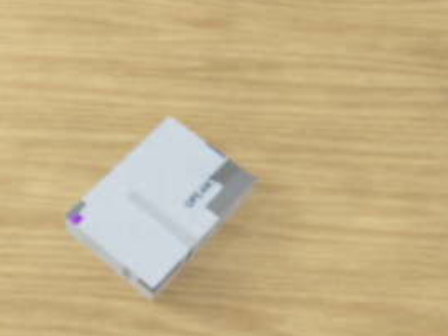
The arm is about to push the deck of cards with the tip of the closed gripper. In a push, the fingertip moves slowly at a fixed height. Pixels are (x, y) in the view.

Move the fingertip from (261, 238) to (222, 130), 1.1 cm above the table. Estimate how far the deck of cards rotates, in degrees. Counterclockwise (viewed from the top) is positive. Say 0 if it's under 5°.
31
